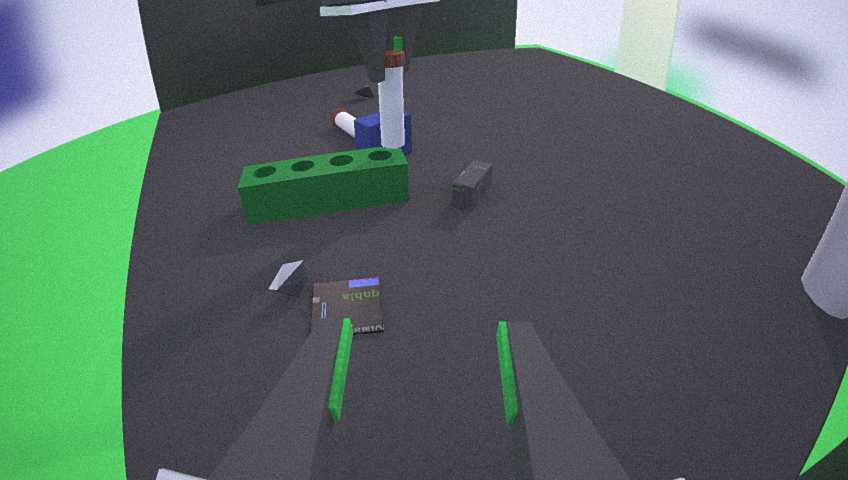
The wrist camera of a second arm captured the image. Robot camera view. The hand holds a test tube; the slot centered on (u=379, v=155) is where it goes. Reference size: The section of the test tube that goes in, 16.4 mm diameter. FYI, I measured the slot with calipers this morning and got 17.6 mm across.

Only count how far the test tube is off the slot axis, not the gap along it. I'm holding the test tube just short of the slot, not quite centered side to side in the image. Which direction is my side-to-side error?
Rightward.

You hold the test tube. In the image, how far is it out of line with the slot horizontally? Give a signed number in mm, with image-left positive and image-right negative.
-9.9 mm

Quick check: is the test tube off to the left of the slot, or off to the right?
It's off to the right.

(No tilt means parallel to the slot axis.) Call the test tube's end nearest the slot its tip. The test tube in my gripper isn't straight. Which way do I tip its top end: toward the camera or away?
Toward the camera.

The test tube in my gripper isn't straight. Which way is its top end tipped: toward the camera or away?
Away from the camera.
